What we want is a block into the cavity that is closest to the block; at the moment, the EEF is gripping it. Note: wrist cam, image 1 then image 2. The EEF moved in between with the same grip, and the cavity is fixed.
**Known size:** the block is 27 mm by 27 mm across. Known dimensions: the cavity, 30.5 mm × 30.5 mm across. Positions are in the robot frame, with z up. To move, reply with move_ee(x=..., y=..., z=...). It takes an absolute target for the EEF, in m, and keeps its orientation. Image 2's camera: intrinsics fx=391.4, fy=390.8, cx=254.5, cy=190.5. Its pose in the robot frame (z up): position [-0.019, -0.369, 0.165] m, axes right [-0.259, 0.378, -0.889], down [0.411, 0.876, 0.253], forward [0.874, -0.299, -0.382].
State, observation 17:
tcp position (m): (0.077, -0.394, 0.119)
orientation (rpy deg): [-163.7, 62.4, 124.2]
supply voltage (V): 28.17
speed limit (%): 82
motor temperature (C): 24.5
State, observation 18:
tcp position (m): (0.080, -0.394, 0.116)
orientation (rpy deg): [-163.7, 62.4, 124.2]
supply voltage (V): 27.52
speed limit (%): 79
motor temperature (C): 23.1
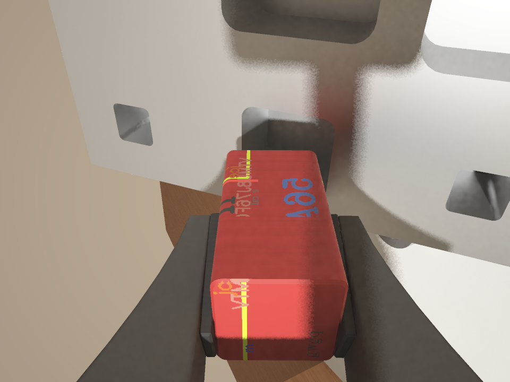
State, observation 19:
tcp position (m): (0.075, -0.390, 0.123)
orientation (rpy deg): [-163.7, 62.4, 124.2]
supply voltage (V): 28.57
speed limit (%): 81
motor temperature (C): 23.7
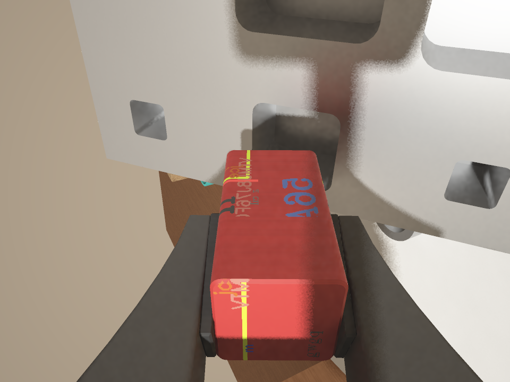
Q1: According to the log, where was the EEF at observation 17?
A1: (0.077, -0.394, 0.119)

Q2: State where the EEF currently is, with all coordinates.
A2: (0.075, -0.390, 0.123)

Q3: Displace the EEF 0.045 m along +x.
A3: move_ee(x=0.120, y=-0.390, z=0.123)
